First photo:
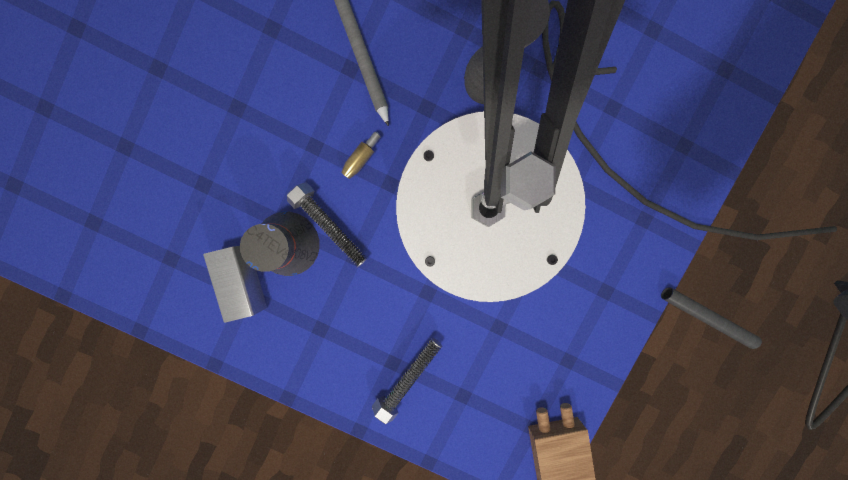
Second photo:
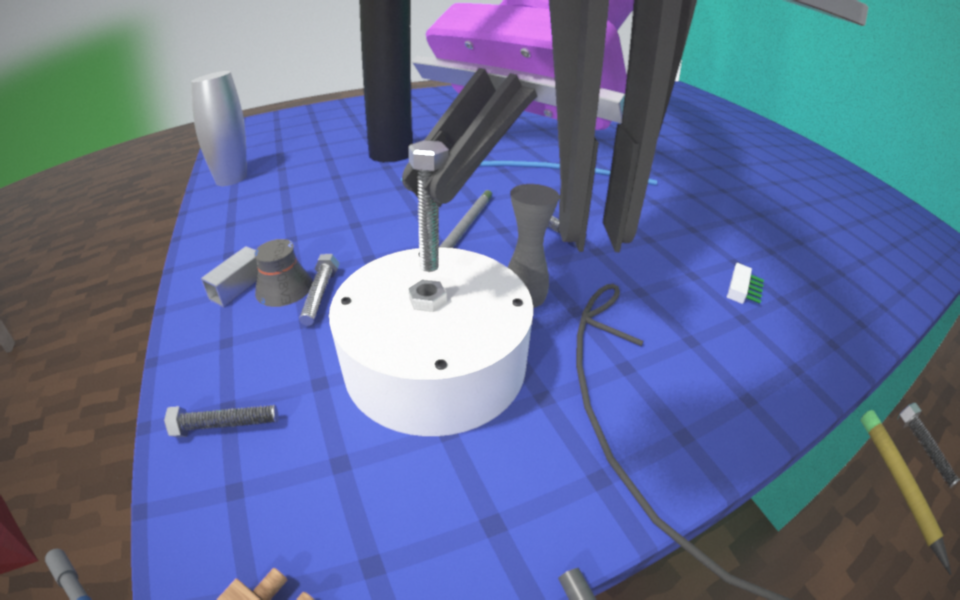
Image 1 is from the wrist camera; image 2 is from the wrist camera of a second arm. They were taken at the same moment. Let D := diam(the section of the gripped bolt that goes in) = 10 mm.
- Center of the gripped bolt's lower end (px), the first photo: (490,198)
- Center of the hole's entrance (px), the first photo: (489,207)
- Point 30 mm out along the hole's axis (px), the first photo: (501,205)
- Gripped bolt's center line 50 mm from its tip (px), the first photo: (518,185)
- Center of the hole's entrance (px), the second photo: (426,289)
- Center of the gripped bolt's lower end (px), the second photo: (429,267)
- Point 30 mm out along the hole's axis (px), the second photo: (424,239)
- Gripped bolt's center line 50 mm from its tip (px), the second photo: (428,176)
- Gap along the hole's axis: 11 mm
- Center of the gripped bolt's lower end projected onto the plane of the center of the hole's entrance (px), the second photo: (430,285)
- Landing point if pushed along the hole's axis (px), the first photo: (486,200)
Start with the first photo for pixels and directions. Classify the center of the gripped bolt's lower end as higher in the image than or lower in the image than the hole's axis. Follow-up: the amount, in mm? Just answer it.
Higher, 4 mm
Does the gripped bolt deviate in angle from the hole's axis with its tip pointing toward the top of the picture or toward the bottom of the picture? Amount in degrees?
Down, 2 degrees
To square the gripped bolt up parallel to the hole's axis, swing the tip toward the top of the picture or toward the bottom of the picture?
Up
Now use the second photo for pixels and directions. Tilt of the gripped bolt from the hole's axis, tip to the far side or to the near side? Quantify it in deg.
Near side, 1 degree
